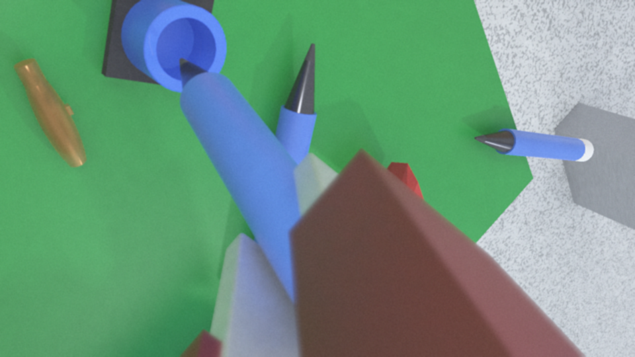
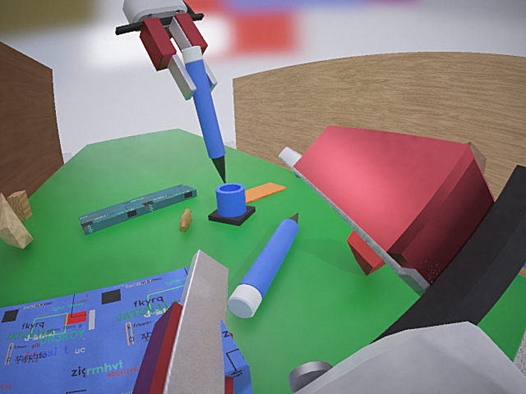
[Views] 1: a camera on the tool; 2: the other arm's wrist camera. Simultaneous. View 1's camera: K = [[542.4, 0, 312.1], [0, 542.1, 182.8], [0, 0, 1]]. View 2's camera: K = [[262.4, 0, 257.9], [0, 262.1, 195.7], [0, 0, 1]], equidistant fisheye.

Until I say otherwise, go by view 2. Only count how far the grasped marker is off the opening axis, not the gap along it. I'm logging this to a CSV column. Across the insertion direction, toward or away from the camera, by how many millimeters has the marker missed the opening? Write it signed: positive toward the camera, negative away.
0.6
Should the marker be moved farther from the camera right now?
Yes
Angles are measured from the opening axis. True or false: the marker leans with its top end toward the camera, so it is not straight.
True
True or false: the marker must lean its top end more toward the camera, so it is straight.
False
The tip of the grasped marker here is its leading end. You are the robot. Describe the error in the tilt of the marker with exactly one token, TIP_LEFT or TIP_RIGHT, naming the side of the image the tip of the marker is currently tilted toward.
TIP_RIGHT
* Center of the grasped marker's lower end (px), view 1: (181, 60)
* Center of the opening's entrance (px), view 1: (187, 50)
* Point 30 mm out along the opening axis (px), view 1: (220, 66)
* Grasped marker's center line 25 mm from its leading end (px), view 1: (200, 87)
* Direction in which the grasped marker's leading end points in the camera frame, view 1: [-0.43, -0.54, 0.72]
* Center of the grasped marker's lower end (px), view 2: (225, 183)
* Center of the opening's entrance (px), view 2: (230, 187)
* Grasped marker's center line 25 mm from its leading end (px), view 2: (219, 162)
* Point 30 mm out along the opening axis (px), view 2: (228, 161)
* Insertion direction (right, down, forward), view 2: [0.04, 0.93, 0.36]
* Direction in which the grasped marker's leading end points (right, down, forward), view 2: [0.19, 0.86, 0.48]
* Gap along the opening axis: 6.4 mm
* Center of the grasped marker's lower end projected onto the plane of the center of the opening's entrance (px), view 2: (225, 188)
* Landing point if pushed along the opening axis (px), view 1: (175, 56)
